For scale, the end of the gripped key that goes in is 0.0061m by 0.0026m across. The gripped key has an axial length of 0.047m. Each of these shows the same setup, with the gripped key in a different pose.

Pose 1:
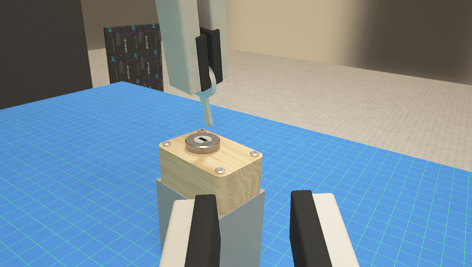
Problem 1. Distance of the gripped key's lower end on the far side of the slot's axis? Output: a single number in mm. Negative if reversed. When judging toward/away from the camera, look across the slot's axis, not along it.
2.6
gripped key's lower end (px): (209, 126)
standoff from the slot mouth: 8.3 mm

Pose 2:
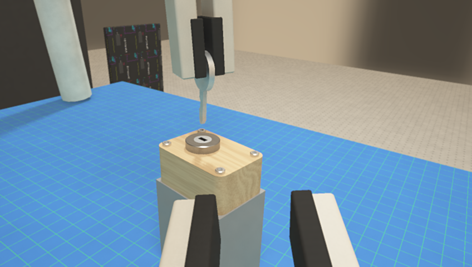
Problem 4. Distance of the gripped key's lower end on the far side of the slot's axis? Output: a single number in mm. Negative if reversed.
-1.7
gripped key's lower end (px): (202, 123)
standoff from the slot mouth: 12.5 mm

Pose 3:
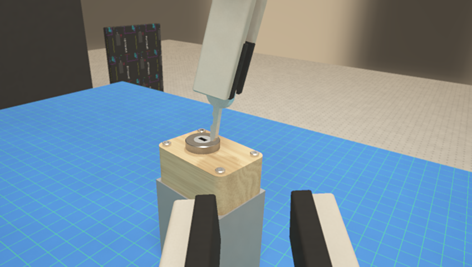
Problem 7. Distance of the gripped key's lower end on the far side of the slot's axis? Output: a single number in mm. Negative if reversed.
-7.9
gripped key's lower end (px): (212, 140)
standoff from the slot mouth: 2.6 mm

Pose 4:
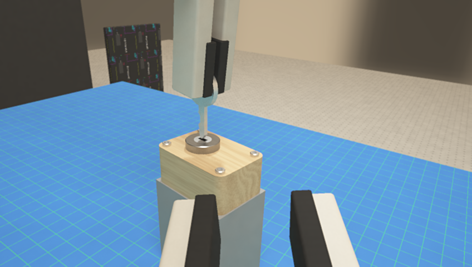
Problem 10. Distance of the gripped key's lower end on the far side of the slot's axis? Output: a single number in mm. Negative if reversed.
0.0
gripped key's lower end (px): (202, 137)
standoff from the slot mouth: 1.3 mm

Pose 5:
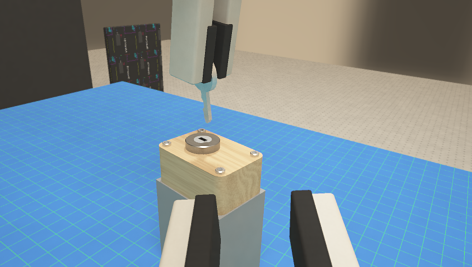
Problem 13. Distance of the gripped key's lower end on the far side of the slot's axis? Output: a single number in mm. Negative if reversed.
3.1
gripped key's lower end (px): (208, 122)
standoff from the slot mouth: 11.4 mm

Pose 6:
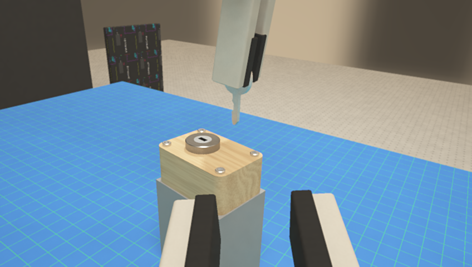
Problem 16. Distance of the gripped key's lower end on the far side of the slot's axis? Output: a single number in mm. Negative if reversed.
22.2
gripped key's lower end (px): (234, 124)
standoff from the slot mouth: 2.5 mm

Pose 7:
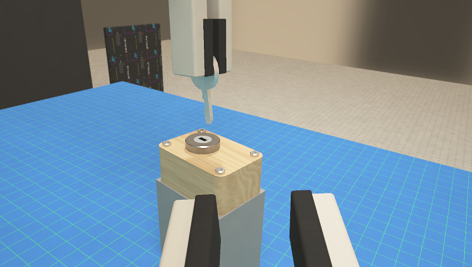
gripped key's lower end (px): (209, 123)
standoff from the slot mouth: 11.7 mm

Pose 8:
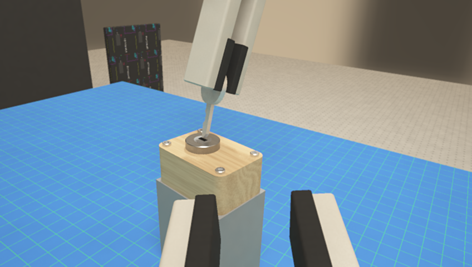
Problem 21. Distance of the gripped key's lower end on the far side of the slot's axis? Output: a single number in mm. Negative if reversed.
0.9
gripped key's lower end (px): (204, 137)
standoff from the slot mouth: 1.1 mm
